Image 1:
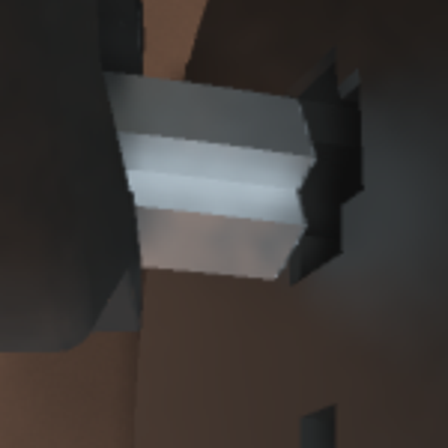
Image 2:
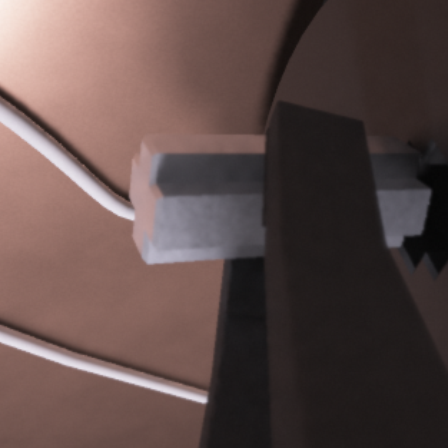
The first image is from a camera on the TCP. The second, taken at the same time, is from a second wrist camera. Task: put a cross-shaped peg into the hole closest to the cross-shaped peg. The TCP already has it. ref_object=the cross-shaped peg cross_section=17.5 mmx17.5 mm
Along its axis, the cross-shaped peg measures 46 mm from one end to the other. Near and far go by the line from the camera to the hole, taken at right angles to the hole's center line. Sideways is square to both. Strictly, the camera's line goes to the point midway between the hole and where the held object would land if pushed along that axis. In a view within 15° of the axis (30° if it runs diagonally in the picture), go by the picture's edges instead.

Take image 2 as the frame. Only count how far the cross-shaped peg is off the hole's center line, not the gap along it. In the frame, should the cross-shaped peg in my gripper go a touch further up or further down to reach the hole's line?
down
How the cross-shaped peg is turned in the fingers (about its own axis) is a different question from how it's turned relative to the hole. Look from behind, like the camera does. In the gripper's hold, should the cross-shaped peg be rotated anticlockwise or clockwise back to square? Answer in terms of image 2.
It should be rotated clockwise by 24 degrees.
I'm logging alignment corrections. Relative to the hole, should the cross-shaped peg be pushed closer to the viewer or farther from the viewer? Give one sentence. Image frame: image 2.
It should be pushed closer to the viewer.
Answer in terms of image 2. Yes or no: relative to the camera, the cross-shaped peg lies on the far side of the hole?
Yes
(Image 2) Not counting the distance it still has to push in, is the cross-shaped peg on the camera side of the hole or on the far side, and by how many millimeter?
On the far side, 3.8 mm.
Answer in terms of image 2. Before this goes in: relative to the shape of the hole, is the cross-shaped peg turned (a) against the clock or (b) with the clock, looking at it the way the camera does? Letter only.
a
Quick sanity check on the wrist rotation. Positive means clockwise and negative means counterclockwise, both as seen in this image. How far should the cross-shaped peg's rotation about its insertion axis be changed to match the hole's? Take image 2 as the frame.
24°
